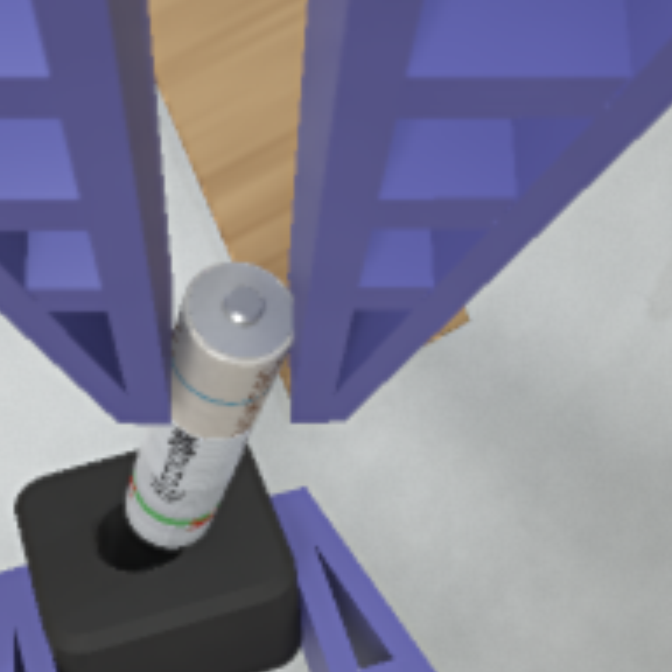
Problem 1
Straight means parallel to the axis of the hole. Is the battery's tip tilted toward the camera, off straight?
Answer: No.

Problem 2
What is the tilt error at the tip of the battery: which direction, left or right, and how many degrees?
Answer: Left, 13°

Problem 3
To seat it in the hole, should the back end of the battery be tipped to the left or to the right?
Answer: left

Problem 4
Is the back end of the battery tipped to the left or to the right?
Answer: right

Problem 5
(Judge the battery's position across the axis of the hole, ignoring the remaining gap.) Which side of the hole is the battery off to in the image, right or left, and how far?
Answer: Right, 3.9 mm

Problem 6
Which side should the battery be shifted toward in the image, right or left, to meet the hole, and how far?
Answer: Left, 3.9 mm

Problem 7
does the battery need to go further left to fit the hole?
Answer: yes
